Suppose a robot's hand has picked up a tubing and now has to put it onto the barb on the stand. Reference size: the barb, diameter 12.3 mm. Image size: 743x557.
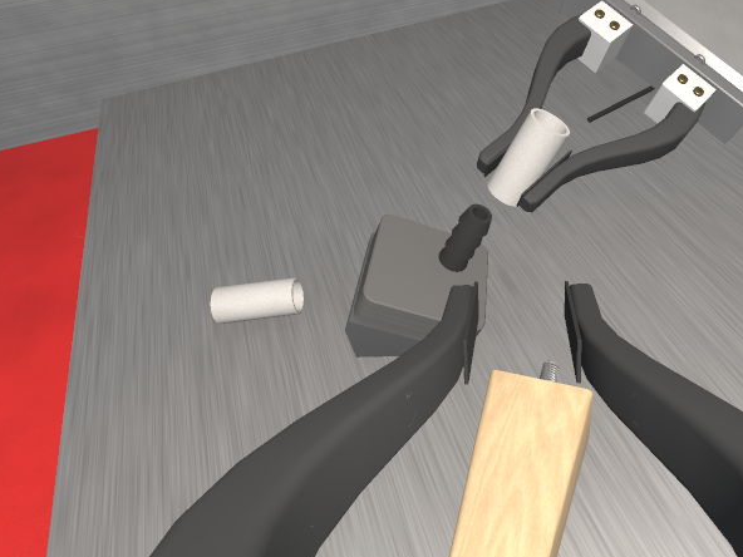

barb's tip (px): (480, 213)
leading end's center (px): (505, 193)
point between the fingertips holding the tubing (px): (502, 185)
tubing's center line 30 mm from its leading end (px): (547, 126)
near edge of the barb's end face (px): (476, 220)
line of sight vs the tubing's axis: 61°
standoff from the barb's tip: 12.5 mm
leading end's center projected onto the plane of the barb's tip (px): (491, 216)
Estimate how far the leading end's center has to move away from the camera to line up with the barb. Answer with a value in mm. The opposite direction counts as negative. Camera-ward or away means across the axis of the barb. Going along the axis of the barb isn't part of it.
-2.1
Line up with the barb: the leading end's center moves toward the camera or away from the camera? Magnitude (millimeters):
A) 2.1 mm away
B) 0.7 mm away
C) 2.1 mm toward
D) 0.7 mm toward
C
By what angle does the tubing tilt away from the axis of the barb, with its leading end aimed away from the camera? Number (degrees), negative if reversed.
-7
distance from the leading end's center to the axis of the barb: 4.7 mm
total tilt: 7°
